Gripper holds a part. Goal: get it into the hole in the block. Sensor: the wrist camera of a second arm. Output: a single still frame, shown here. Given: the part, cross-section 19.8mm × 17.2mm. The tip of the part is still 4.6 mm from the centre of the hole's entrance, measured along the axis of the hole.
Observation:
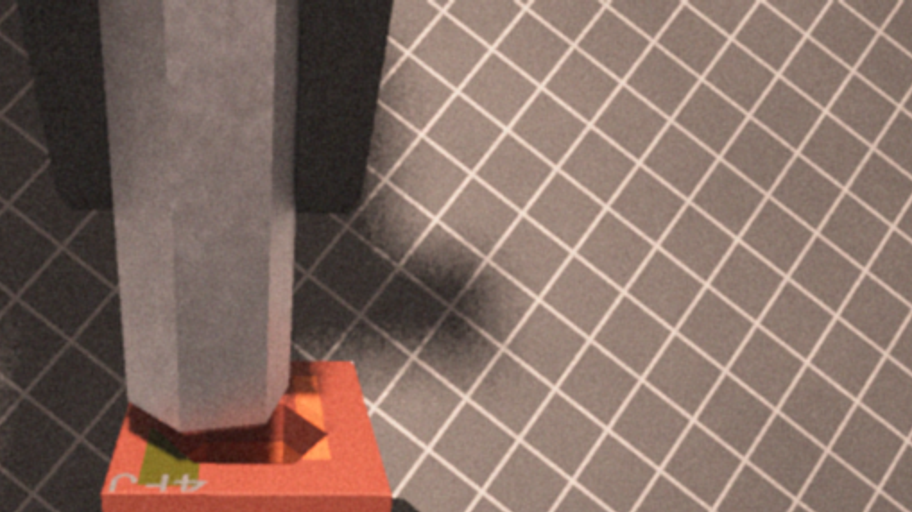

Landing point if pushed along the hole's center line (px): [210, 435]
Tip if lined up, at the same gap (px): [245, 392]
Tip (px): [210, 401]
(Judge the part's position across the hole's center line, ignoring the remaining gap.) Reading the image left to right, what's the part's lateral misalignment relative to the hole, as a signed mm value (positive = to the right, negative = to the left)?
-4.3 mm
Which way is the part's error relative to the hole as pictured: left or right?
Left
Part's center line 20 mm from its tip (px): [207, 241]
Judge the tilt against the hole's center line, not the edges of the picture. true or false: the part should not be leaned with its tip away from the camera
true
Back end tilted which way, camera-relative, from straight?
Toward the camera.
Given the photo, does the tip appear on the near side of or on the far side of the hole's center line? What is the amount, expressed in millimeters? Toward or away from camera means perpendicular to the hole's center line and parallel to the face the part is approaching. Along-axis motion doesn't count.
2.5 mm to the near side
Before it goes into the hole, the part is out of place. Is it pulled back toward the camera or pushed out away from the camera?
Pulled back
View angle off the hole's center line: 64°
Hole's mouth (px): [244, 426]
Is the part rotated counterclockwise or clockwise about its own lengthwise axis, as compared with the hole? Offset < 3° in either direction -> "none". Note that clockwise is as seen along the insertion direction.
Counterclockwise
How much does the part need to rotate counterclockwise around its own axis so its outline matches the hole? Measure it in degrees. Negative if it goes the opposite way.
-13
